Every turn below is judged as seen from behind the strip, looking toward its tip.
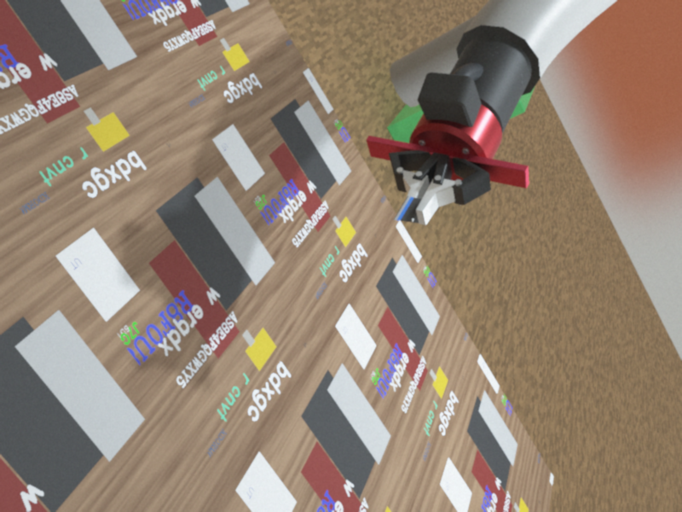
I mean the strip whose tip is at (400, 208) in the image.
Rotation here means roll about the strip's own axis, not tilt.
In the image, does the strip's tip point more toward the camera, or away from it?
Toward

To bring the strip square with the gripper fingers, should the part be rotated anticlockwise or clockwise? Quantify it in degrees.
Clockwise, 19 degrees
